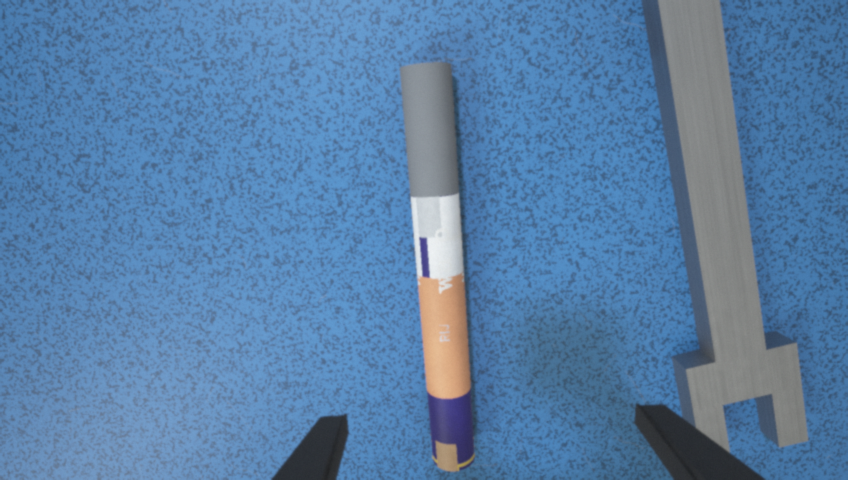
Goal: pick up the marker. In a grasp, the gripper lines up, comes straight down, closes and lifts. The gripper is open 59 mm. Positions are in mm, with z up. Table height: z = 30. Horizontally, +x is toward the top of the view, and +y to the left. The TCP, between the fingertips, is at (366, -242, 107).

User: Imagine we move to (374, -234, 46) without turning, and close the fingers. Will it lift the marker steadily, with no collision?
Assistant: No.

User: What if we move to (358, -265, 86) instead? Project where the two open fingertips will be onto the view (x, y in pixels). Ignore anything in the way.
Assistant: (454, 399) and (688, 391)
